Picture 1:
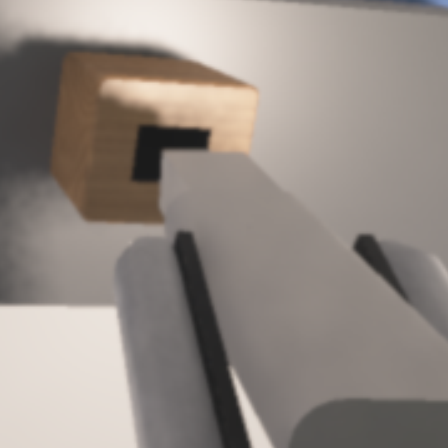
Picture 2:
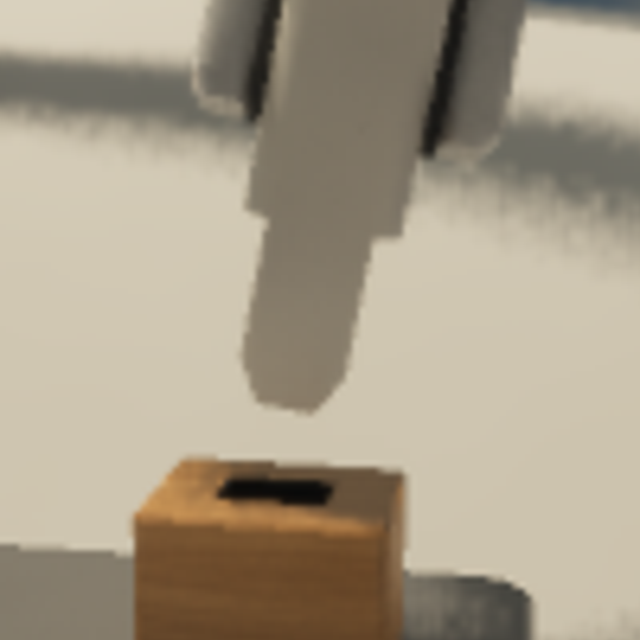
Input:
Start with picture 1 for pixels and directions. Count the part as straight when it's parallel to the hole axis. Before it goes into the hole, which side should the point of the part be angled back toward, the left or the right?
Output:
It should be angled back toward the left.
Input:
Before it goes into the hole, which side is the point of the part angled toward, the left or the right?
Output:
It's angled toward the right.
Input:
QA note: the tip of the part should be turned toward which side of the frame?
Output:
Left
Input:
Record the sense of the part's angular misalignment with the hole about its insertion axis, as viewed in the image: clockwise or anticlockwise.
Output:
anticlockwise
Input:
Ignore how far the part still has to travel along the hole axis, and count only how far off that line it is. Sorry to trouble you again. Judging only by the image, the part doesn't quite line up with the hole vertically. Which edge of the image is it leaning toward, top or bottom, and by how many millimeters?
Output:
Top, 1.1 mm
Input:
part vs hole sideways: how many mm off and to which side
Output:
0.8 mm, left
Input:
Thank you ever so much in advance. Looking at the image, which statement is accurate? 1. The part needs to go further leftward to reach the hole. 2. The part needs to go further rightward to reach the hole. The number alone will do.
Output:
2
